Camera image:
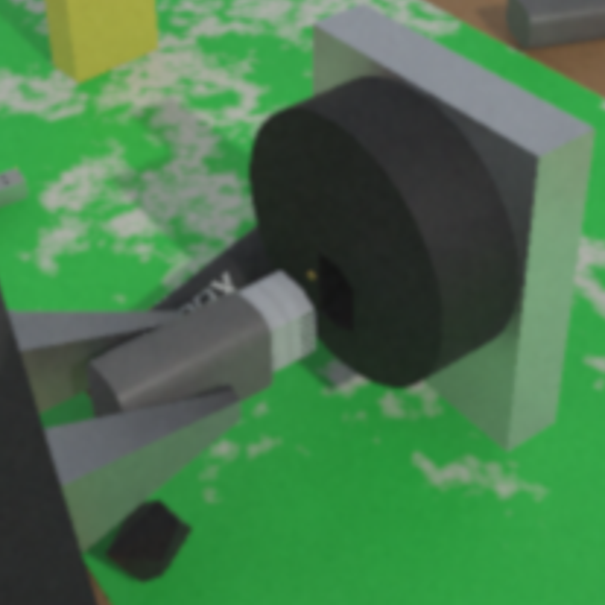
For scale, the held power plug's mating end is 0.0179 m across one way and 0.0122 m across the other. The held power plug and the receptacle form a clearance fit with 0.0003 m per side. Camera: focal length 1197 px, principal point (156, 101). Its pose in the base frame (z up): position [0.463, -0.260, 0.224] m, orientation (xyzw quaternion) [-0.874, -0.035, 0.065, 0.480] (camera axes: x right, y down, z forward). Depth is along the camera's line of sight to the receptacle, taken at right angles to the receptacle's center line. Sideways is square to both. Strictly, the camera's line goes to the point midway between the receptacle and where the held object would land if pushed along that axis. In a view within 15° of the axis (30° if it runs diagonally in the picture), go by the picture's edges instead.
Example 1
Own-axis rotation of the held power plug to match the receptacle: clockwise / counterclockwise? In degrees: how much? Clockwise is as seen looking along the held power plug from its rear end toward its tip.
0.0 degrees
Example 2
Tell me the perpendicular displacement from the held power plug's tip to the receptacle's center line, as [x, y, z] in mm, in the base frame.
[0.0, 0.0, -0.1]
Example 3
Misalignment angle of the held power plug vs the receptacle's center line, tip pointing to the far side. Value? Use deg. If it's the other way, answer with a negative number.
0.0
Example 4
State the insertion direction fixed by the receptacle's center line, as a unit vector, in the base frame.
[0.78, 0.63, 0.00]
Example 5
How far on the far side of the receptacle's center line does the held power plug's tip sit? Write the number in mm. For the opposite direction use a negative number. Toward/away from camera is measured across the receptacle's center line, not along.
-0.1
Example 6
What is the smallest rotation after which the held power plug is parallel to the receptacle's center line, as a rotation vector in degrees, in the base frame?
[0, 0, 0]
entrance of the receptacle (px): (335, 295)
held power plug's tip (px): (297, 314)
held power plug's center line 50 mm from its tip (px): (109, 412)
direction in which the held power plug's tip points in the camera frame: [0.85, -0.34, 0.41]
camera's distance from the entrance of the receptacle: 28.6 cm
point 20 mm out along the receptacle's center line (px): (266, 331)
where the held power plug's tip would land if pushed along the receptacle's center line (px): (335, 295)
